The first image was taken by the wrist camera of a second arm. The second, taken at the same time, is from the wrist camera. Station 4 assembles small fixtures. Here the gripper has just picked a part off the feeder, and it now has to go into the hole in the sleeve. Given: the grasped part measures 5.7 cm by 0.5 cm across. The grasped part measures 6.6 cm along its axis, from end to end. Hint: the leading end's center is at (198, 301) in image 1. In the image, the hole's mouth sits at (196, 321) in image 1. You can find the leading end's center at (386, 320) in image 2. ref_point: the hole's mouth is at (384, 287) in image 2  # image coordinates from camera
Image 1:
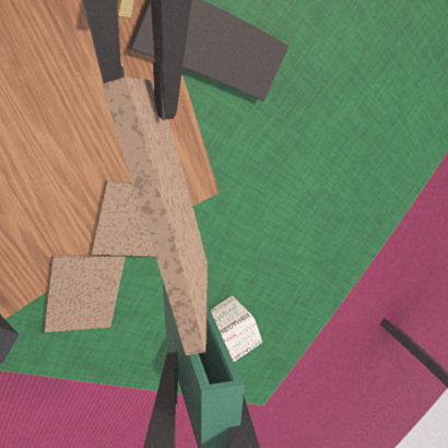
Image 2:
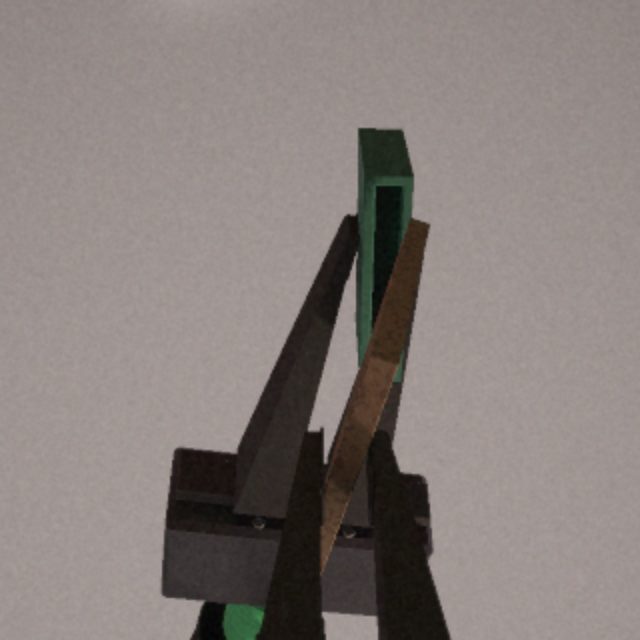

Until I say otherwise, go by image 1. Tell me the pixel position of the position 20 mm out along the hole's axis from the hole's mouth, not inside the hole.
(195, 265)

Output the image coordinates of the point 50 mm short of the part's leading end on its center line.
(152, 137)

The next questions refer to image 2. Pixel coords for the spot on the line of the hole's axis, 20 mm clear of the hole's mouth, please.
(390, 334)

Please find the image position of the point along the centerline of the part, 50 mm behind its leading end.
(354, 435)

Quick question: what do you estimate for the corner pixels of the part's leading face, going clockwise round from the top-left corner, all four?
(410, 217), (430, 223), (365, 411), (347, 405)

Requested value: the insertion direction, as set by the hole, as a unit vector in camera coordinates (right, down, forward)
[0.01, -0.77, 0.63]

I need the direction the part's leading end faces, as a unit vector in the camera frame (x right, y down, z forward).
[0.21, -0.66, 0.72]

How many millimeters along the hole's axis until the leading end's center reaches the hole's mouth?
9.7 mm

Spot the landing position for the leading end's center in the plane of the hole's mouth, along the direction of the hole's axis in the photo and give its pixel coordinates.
(383, 298)

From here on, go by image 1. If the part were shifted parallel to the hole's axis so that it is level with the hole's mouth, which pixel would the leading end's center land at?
(198, 327)

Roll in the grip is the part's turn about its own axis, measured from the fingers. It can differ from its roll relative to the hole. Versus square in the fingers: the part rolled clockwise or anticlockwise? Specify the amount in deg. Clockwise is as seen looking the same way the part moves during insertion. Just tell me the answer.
Clockwise, 15°

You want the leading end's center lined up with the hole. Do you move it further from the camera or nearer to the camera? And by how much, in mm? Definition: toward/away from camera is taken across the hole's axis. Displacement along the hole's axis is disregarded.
Further, 3.5 mm

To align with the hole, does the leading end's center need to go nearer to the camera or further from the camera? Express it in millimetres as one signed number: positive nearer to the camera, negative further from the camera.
-3.5

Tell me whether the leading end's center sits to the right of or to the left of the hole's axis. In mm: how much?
Right, 0.7 mm

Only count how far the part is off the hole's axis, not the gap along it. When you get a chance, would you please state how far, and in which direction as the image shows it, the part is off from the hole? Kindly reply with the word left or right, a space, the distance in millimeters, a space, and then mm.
right 0.7 mm

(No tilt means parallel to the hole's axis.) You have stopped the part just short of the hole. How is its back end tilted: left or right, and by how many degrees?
Left, 13°

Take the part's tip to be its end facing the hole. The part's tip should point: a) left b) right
a

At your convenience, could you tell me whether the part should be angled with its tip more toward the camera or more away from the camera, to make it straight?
Away

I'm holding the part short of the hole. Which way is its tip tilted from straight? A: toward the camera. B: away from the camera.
A

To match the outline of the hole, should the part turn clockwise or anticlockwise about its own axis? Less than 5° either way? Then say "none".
Anticlockwise

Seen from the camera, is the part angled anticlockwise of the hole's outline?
No

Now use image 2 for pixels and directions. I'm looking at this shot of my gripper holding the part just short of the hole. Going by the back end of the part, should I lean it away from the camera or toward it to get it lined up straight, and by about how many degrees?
Away from the camera, 10°

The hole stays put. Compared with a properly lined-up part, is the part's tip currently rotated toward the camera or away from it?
The tip is rotated 10° away from the camera.

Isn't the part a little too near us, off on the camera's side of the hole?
No
